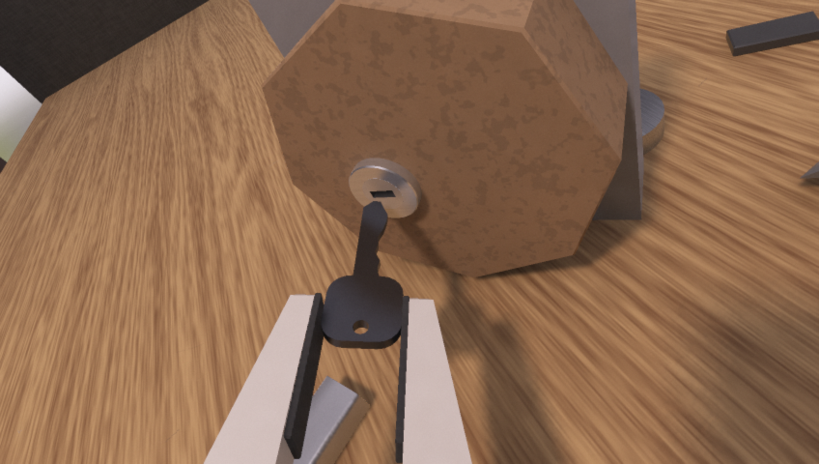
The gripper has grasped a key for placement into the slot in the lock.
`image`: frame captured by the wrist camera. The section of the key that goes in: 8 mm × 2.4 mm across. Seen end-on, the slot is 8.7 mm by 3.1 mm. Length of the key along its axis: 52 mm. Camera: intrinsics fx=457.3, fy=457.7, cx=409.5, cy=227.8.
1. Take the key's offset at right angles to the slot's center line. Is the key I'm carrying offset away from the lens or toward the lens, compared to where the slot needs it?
It's offset away from the lens.
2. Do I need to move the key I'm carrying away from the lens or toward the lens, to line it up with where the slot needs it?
I need to move it toward the lens.
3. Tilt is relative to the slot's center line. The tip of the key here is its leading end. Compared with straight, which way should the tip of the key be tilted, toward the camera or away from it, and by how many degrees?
Toward the camera, 14°
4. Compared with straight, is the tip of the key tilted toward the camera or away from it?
The tip is tilted 14° away from the camera.
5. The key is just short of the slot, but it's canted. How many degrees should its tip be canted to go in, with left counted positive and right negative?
-13°
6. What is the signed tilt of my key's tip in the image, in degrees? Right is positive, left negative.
-13°
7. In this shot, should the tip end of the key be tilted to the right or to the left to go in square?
It should be tilted to the right.
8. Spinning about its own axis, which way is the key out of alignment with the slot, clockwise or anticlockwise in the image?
It's out clockwise.
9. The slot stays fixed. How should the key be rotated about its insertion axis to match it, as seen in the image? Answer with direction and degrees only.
counterclockwise 23 degrees
